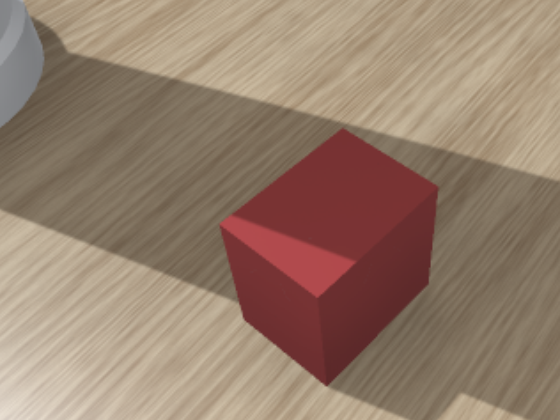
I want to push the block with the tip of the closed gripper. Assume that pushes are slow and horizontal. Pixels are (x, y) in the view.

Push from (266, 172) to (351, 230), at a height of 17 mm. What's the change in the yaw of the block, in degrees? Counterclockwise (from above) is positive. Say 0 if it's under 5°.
-39
